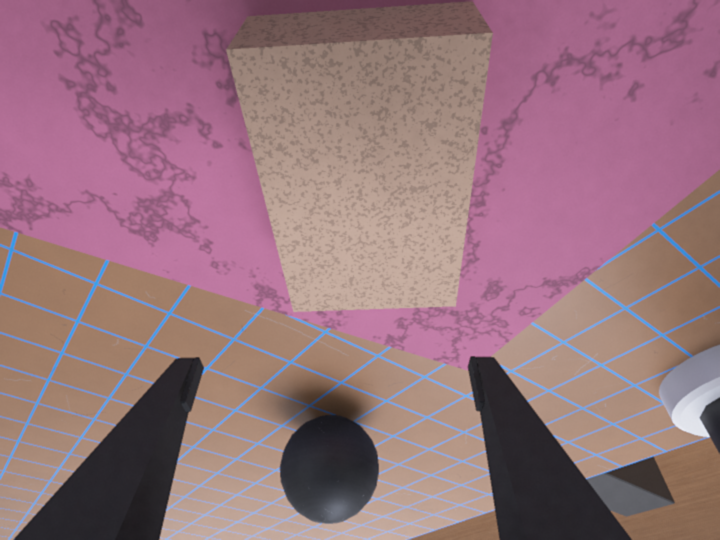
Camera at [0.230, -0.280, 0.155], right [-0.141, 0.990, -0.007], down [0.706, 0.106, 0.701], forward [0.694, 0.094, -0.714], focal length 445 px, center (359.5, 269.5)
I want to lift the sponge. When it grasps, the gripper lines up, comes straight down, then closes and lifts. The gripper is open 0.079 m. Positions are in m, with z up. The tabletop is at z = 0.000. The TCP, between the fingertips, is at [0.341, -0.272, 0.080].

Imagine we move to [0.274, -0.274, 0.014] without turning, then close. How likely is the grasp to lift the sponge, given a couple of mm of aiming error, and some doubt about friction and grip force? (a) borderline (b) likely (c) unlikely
b

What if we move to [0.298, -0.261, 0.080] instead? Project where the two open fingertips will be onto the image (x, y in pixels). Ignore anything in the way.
[234, 262] and [576, 259]

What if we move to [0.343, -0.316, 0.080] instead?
[51, 351] and [322, 350]

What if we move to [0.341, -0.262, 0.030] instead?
[264, 254] and [474, 252]

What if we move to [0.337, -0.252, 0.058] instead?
[281, 303] and [522, 301]

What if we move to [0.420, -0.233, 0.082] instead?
[315, 479] and [501, 479]

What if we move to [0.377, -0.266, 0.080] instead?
[231, 420] and [454, 419]

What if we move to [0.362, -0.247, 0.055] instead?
[295, 344] and [507, 343]

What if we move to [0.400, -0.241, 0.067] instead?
[301, 421] and [492, 421]
